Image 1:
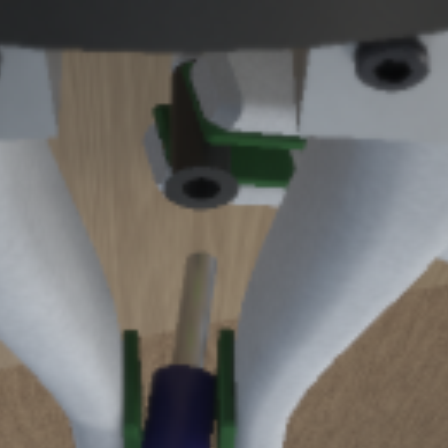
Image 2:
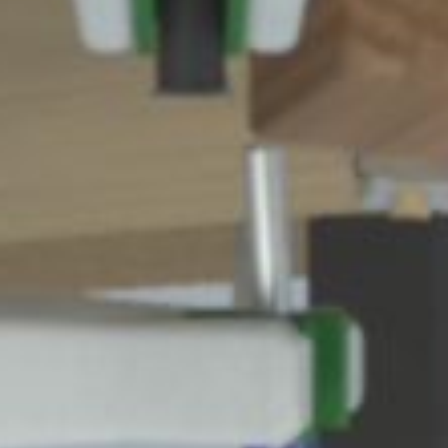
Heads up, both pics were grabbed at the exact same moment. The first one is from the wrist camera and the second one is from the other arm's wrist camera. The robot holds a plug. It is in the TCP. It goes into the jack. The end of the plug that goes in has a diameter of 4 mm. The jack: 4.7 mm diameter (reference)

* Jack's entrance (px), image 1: x=201, y=188
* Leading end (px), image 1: x=202, y=257
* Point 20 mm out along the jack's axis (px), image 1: x=203, y=325
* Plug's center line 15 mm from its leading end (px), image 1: x=188, y=358
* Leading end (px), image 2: x=261, y=143
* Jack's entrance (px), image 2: x=191, y=93
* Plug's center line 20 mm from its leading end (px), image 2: x=272, y=336
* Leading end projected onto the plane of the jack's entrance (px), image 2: x=259, y=88
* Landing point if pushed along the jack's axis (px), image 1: x=201, y=222
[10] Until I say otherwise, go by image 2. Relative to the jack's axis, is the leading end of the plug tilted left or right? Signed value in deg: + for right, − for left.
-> -3
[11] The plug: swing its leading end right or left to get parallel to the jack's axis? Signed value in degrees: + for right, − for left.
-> 3
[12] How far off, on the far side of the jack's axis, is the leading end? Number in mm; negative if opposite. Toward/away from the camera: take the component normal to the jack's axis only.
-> -3.1
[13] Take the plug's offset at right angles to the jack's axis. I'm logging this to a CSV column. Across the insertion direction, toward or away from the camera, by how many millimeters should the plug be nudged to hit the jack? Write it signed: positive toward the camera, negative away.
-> -3.1
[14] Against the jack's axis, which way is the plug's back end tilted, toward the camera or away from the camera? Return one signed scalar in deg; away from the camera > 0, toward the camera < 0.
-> 7
